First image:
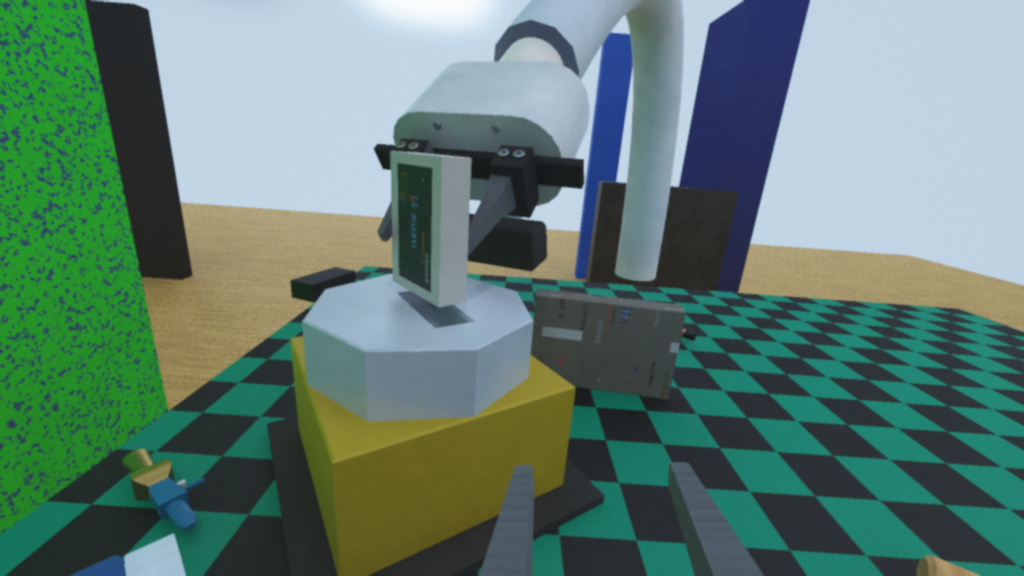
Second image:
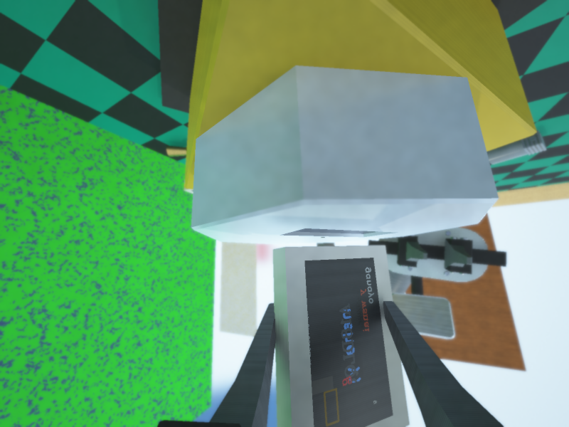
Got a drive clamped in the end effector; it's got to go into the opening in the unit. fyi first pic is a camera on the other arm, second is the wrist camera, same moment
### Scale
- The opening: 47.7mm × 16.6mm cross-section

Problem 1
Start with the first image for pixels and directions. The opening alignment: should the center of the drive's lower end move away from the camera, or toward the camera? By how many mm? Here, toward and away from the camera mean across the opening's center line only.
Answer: Toward, 5.9 mm

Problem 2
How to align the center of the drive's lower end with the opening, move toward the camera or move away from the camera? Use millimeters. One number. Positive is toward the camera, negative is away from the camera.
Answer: 5.9

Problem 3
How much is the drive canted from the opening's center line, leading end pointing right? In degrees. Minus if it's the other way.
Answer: 0

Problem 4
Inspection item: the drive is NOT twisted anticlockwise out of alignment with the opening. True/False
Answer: False

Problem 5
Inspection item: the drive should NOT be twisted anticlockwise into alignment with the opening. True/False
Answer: True

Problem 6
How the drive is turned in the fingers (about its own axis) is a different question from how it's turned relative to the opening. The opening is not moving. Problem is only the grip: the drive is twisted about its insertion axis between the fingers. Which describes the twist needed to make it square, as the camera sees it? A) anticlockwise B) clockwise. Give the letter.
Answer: A

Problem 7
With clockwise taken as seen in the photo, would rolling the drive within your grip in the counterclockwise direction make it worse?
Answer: No

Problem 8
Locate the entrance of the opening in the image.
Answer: (432, 305)

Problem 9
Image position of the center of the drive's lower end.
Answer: (427, 291)

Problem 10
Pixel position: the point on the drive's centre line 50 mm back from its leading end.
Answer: (428, 187)

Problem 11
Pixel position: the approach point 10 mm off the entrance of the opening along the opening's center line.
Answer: (433, 286)

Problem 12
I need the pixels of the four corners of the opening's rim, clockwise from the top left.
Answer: (399, 293), (429, 289), (471, 320), (436, 326)

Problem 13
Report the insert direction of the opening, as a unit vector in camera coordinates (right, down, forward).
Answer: [-0.07, 0.95, 0.30]

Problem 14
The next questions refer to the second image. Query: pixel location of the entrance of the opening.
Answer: (341, 233)

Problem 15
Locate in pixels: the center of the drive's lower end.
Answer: (329, 247)

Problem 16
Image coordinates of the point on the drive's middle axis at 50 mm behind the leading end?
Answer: (341, 384)

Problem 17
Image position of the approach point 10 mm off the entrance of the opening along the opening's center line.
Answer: (343, 257)

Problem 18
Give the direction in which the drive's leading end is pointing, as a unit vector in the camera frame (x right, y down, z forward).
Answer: [-0.04, -0.98, 0.21]

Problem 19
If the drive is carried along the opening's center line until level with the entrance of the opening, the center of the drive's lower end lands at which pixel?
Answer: (328, 233)

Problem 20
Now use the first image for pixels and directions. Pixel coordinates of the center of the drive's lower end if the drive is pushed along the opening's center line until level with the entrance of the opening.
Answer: (427, 301)
